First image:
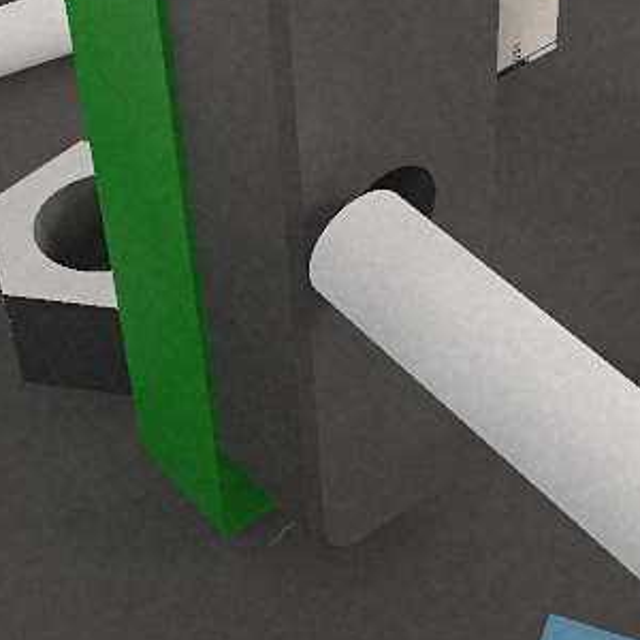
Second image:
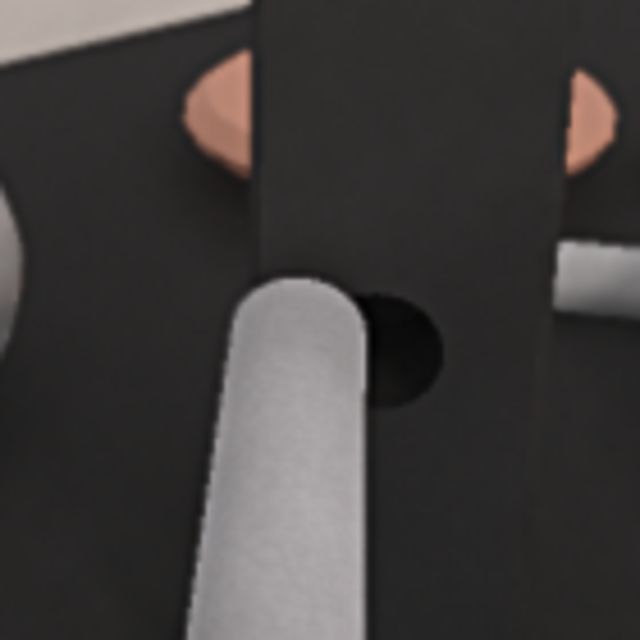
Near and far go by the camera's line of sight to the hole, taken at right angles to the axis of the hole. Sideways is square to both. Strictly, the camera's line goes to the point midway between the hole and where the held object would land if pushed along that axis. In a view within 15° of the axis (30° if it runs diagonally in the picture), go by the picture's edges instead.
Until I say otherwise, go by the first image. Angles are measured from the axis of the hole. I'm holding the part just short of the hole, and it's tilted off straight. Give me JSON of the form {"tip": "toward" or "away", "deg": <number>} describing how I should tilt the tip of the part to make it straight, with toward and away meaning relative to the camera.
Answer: {"tip": "away", "deg": 3}

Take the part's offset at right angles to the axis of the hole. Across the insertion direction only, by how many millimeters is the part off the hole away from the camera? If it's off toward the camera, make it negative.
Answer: -7.8 mm

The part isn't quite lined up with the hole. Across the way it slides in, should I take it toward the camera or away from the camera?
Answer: away

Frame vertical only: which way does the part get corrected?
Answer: Toward the top
